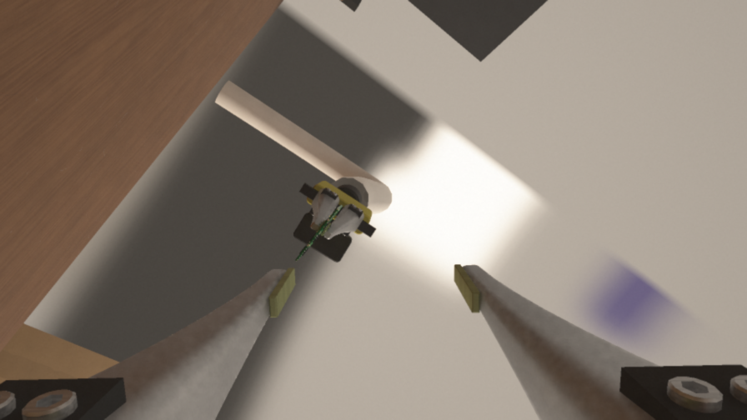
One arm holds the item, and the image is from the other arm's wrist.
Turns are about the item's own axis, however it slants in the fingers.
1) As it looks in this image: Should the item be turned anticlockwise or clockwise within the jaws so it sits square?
Anticlockwise

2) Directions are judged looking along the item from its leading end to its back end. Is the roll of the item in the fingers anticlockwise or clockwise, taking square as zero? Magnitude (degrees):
6 degrees clockwise

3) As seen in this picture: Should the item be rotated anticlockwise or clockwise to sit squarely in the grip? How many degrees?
6 degrees anticlockwise

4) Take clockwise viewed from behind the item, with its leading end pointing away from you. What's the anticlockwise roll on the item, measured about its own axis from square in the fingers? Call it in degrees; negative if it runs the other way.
6
